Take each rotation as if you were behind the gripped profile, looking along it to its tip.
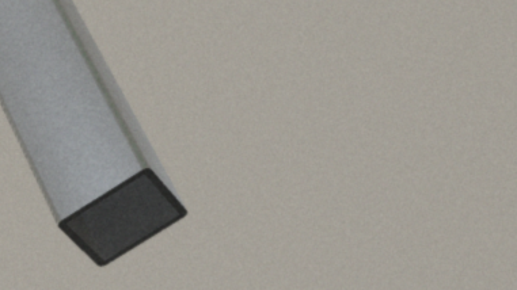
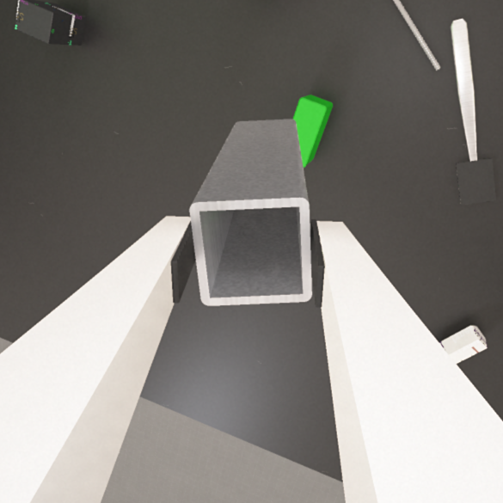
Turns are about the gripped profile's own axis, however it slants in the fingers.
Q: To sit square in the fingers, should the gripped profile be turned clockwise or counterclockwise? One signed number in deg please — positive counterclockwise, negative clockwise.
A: -5
